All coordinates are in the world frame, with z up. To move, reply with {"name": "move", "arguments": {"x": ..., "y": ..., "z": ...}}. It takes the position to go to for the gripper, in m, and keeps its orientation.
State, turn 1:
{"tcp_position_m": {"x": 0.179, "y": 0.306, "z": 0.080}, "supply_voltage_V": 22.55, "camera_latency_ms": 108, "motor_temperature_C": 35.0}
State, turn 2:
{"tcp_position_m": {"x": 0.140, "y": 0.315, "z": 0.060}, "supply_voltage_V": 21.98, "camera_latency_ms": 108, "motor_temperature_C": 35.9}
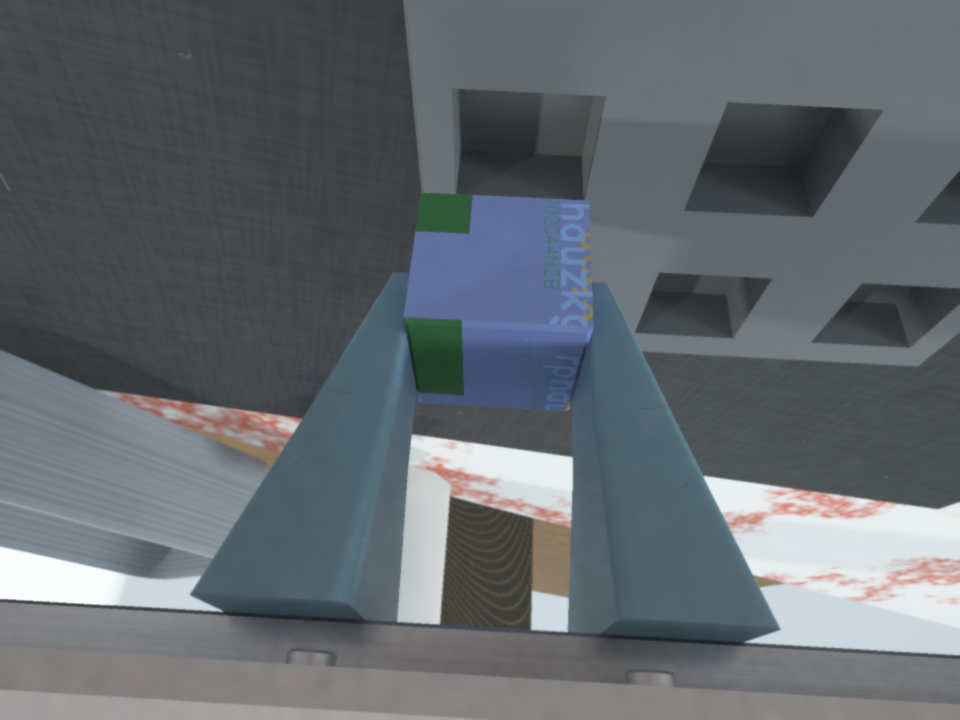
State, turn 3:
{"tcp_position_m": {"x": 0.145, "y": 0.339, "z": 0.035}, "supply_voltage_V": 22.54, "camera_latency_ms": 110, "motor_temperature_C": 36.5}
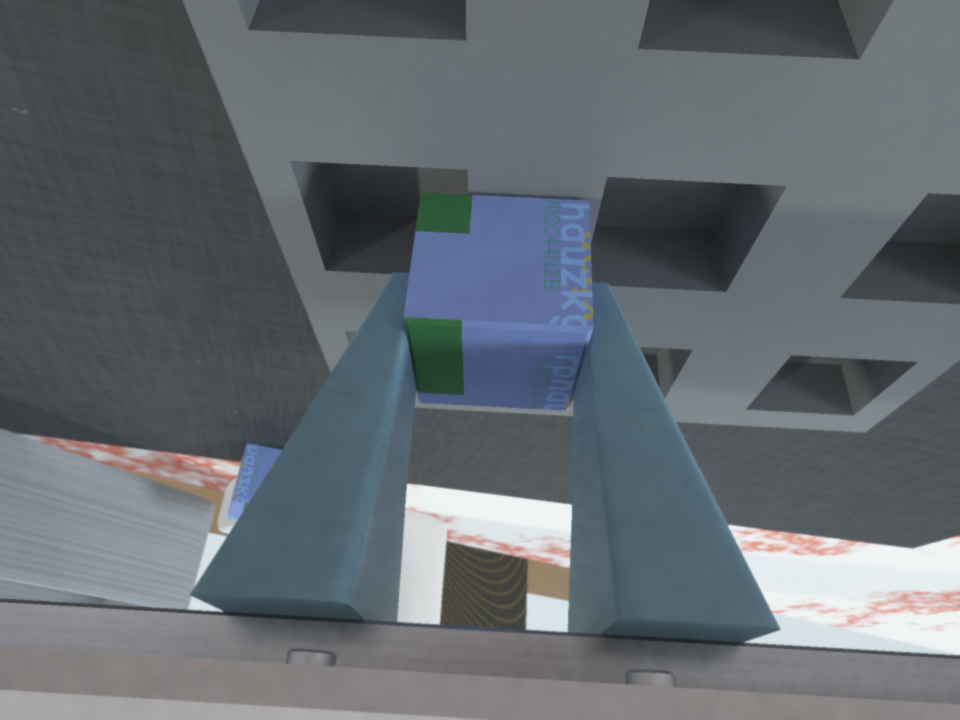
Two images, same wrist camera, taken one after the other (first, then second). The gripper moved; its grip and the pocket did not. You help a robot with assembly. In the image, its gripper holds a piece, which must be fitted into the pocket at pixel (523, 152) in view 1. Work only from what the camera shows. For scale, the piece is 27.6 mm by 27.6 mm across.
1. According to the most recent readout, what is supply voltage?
22.54 V
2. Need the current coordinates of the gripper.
{"x": 0.145, "y": 0.339, "z": 0.035}
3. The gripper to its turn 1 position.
{"name": "move", "arguments": {"x": 0.179, "y": 0.306, "z": 0.080}}
